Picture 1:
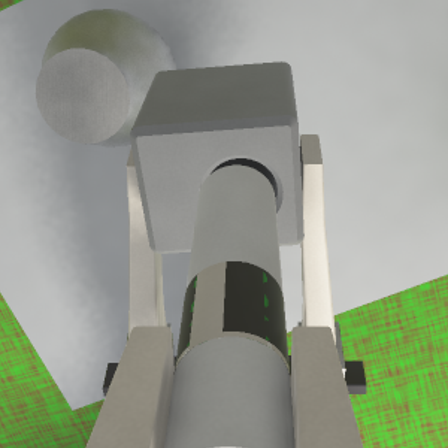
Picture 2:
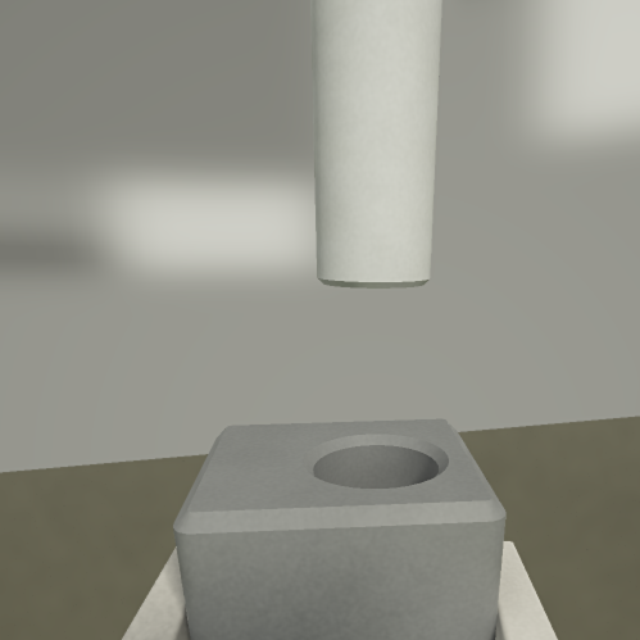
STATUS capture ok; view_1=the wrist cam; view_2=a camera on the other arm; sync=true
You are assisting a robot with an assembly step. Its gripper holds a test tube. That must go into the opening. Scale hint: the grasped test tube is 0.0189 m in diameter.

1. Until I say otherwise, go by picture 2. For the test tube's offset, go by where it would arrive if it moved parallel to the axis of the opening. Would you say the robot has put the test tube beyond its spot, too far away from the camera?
Yes
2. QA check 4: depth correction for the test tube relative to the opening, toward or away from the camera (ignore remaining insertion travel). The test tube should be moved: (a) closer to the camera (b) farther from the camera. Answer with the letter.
a
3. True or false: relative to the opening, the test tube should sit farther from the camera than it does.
False
